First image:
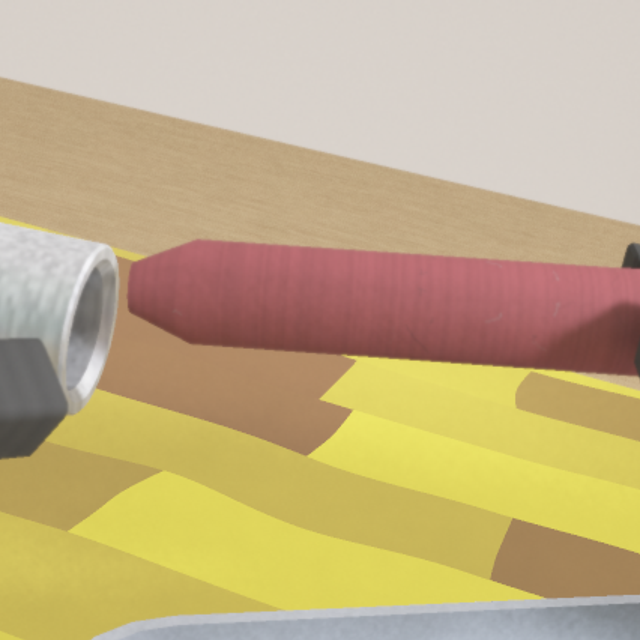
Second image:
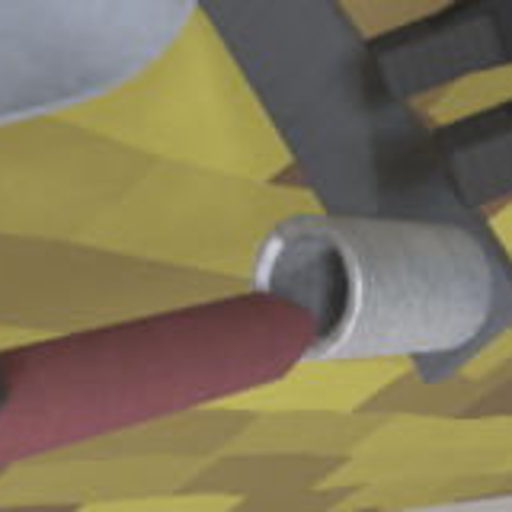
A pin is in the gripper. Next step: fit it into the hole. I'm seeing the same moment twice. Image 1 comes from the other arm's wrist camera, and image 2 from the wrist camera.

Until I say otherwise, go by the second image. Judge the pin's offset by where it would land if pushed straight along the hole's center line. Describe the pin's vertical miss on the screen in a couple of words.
Too far down

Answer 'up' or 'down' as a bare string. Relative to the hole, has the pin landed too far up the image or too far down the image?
down

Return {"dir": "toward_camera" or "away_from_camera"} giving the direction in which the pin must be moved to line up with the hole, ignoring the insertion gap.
{"dir": "away_from_camera"}

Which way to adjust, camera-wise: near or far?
Far.

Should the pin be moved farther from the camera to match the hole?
Yes

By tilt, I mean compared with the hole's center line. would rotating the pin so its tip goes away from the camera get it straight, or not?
yes

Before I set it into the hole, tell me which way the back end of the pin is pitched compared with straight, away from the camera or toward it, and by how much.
Away from the camera by 2°

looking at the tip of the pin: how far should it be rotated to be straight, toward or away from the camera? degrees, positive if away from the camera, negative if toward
+2°

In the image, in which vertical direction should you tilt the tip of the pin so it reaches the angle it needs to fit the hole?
Down

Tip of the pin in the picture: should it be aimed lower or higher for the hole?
lower

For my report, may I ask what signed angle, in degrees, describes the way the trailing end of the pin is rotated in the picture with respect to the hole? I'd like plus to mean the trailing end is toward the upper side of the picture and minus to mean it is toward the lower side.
-9°
